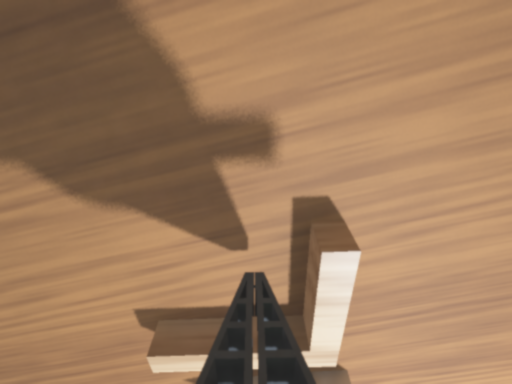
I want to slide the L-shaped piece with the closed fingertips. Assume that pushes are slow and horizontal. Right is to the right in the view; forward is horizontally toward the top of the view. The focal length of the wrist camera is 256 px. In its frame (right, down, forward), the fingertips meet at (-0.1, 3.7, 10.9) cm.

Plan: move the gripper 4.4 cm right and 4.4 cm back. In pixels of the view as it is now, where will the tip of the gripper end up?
(341, 337)

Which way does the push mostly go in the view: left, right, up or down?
right

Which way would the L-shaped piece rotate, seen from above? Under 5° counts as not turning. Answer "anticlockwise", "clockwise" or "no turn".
clockwise
